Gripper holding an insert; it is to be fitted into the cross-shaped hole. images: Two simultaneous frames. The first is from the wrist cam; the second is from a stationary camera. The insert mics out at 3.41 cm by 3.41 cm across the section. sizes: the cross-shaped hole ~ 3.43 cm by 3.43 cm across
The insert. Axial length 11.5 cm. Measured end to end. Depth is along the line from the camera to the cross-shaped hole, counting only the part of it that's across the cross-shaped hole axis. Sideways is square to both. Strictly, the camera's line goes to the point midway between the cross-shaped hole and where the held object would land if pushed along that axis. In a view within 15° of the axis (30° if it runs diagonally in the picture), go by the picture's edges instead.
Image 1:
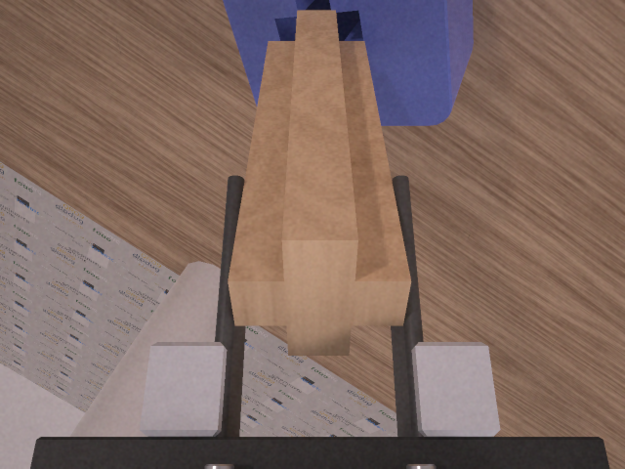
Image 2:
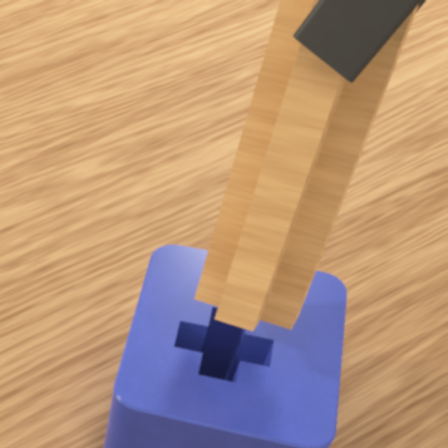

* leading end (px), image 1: [316, 58]
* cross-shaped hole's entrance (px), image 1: [318, 32]
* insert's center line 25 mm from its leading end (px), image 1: [316, 90]
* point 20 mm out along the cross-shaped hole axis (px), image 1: [299, 55]
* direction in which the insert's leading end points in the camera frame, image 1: [0.00, -0.66, 0.75]
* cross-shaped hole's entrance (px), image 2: [223, 343]
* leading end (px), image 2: [246, 307]
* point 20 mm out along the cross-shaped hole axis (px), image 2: [237, 304]
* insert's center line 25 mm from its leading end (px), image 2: [269, 238]
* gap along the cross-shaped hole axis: 15.5 mm
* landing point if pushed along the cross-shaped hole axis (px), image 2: [235, 337]
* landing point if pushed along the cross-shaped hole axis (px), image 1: [330, 40]
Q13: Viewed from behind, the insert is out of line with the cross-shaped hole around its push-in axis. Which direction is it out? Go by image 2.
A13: Clockwise
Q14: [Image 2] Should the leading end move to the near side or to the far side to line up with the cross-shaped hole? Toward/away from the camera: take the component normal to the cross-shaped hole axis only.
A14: near side
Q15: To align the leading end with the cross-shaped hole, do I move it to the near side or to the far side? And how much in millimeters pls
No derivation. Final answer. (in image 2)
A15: 4.4 mm to the near side
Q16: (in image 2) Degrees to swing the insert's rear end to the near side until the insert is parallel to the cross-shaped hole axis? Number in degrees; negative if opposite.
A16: +20.9
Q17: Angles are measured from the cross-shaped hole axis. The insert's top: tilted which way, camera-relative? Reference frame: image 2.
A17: Away from the camera.
